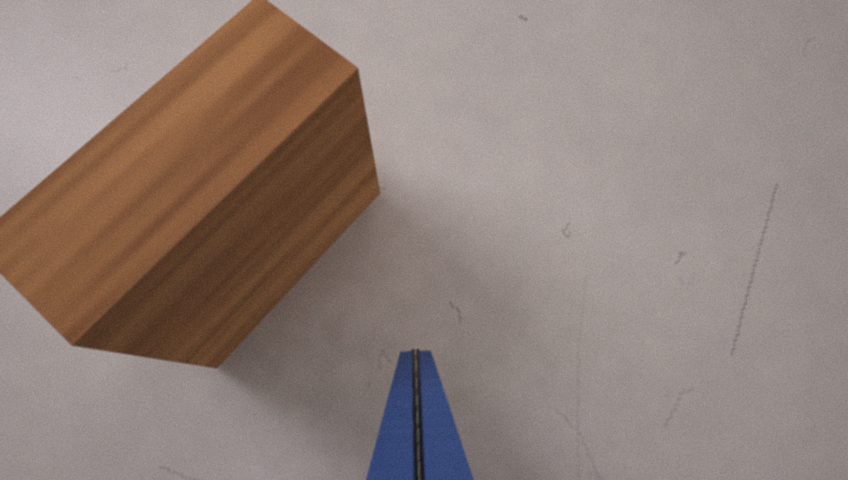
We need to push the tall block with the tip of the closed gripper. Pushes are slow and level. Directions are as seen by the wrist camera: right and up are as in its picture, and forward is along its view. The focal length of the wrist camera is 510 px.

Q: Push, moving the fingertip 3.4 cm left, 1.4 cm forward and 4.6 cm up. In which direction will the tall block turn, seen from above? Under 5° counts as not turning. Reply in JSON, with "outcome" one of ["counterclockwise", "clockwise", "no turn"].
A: {"outcome": "counterclockwise"}

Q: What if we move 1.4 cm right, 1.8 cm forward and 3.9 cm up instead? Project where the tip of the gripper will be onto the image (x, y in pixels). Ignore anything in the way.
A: (466, 215)

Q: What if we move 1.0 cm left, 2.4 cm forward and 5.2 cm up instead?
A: (384, 173)
